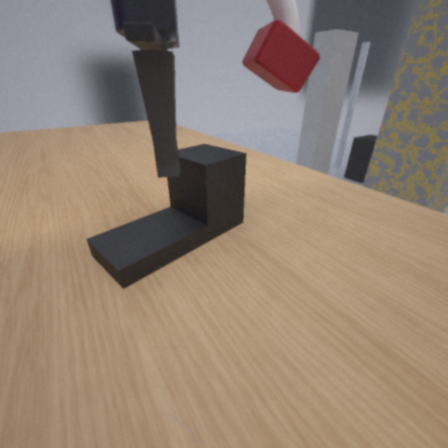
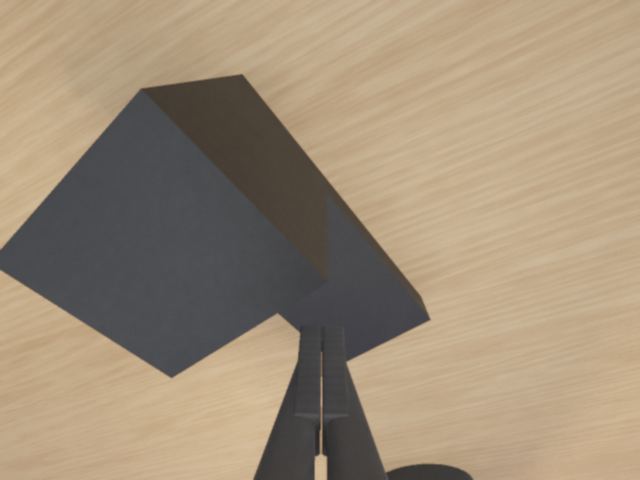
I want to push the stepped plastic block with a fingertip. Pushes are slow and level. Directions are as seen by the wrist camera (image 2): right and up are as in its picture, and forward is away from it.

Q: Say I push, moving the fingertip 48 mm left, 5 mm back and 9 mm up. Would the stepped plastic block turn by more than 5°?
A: Yes

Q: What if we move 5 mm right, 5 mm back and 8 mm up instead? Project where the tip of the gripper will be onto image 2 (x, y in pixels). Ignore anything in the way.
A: (341, 322)

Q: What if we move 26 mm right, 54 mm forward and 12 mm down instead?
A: (378, 331)

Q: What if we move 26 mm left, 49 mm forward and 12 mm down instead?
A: (263, 335)

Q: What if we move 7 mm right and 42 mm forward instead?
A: (337, 310)

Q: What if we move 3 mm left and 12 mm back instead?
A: (308, 361)

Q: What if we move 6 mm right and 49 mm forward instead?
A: (335, 307)
